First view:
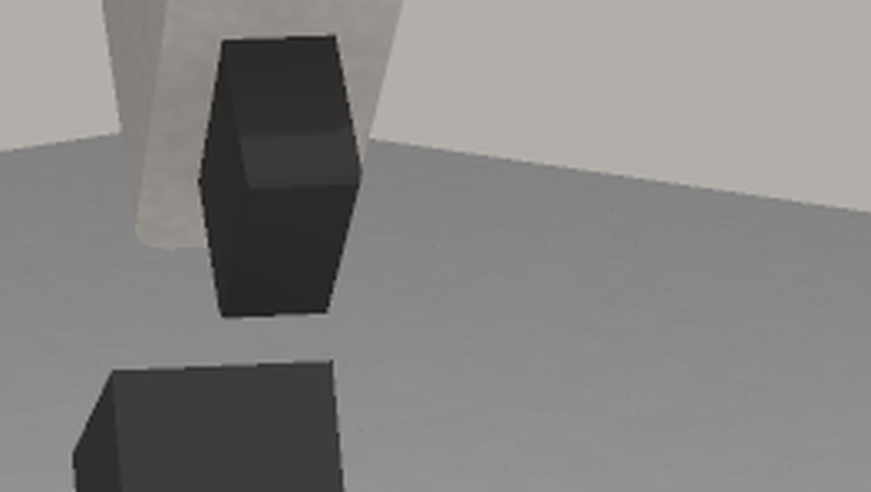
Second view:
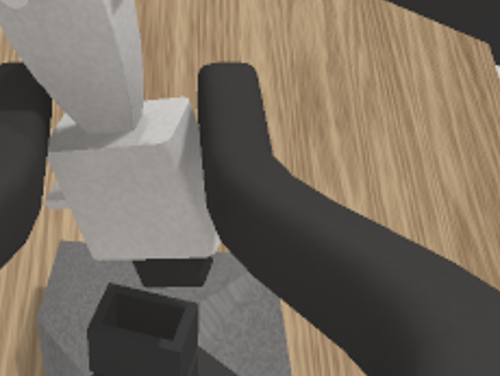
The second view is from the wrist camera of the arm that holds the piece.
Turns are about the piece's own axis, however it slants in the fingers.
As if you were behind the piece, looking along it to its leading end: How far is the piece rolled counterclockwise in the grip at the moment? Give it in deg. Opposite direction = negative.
-21
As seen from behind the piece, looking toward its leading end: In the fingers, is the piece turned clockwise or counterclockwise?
clockwise
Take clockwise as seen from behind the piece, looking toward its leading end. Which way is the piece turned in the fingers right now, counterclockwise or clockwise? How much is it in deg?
clockwise, 21 deg
